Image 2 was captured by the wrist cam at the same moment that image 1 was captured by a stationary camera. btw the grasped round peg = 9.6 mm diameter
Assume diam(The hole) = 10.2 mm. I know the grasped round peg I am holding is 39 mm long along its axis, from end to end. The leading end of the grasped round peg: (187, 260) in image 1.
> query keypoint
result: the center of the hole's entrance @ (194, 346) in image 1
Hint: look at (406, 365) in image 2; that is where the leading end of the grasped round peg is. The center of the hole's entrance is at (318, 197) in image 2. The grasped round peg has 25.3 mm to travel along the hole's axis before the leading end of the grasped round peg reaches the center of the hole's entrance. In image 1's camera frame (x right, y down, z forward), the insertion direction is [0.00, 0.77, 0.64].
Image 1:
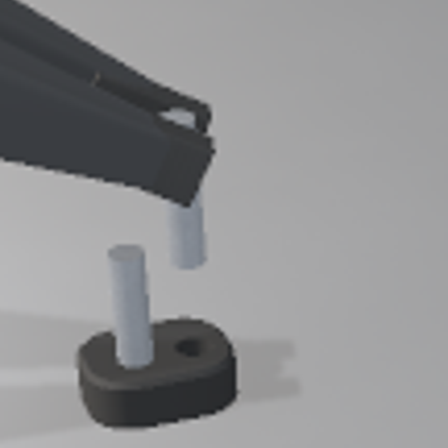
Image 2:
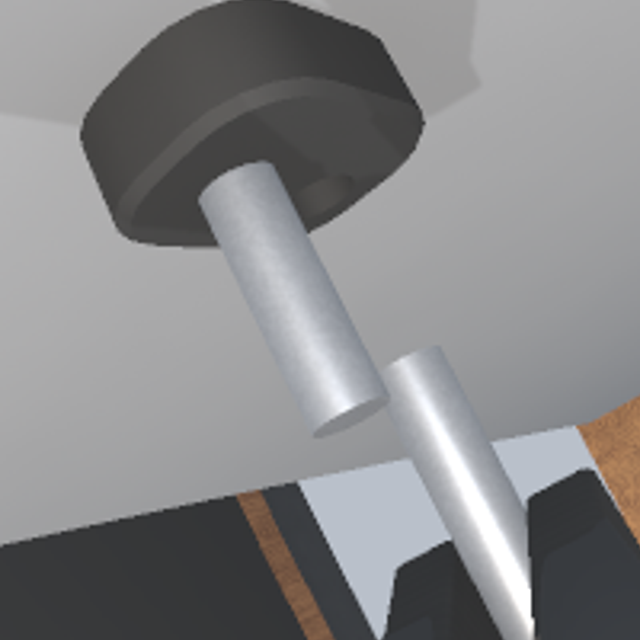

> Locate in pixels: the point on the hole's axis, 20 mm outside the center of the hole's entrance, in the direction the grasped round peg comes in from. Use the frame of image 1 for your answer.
(188, 279)

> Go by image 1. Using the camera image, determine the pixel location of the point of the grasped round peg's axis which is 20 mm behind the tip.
(181, 189)

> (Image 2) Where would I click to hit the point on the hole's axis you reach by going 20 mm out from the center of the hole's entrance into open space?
(386, 328)

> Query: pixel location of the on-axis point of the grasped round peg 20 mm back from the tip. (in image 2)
(480, 508)

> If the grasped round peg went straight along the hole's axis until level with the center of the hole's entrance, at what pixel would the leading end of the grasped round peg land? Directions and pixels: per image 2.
(319, 197)

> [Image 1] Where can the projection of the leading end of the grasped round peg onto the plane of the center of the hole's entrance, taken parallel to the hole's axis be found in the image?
(194, 346)
